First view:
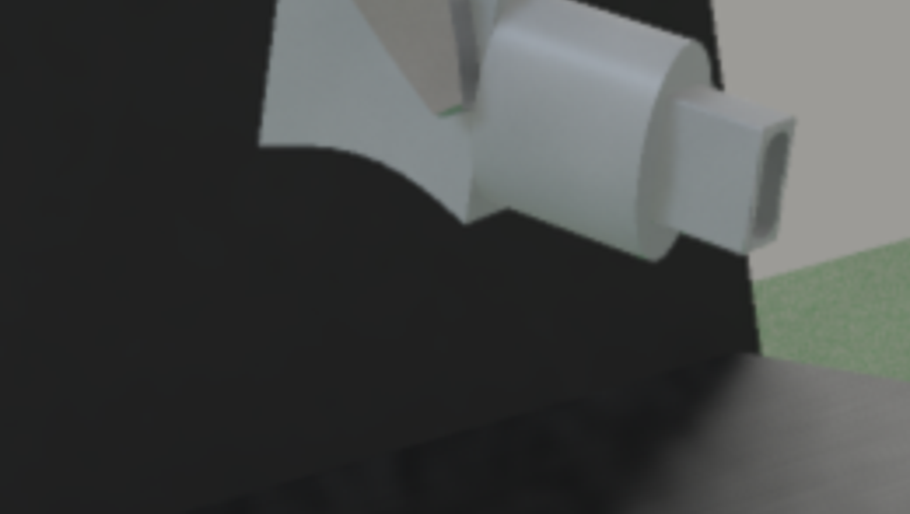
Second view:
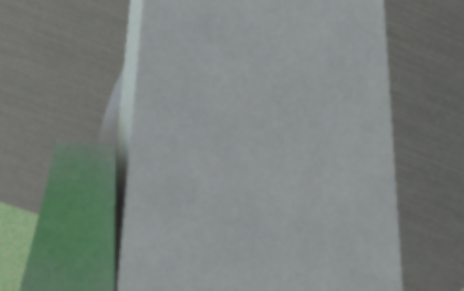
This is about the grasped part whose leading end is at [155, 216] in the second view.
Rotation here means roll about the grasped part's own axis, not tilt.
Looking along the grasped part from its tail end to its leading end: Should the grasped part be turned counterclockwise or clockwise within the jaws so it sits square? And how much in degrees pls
counterclockwise, 5°
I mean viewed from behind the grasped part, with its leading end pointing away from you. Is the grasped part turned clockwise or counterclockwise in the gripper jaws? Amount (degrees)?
clockwise, 5°
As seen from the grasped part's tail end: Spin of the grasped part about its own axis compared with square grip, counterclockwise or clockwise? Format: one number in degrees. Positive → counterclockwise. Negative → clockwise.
-5
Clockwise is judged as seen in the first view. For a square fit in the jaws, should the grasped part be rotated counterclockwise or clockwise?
clockwise
